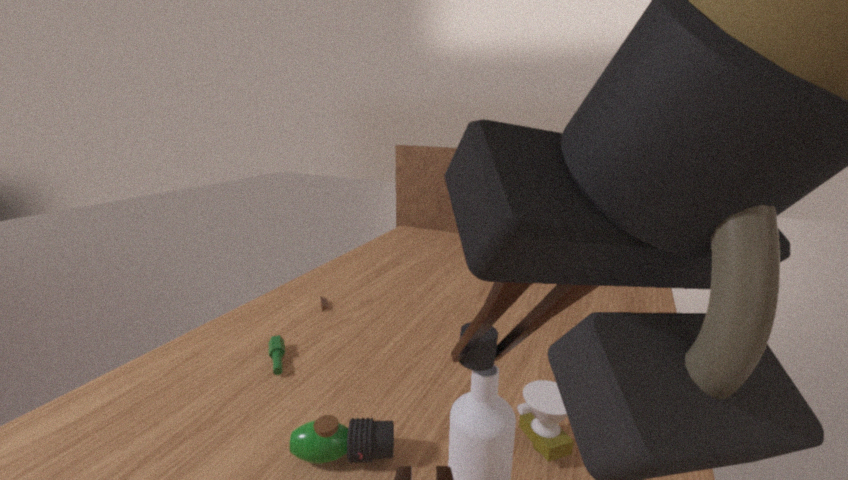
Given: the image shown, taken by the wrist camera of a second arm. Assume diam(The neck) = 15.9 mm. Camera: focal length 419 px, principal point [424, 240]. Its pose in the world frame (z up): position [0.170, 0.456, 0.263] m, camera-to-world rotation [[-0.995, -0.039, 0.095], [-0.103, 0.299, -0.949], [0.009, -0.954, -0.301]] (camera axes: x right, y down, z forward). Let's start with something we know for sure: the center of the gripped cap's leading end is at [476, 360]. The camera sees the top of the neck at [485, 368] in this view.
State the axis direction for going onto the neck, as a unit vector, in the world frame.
[0.00, 0.00, -1.00]
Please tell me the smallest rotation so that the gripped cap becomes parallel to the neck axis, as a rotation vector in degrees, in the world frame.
[0, 3, 0]
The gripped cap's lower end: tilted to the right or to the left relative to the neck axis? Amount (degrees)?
left, 3°
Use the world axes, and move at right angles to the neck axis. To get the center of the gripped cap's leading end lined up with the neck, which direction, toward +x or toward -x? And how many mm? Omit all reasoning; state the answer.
-x, 6 mm
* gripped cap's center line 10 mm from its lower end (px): [477, 345]
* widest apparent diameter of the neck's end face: 27 px
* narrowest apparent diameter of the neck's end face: 16 px
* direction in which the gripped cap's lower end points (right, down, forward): [-0.06, 0.95, 0.31]
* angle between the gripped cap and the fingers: 35°
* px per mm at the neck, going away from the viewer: 1.0
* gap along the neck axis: 5 mm
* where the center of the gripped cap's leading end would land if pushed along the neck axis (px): [475, 367]
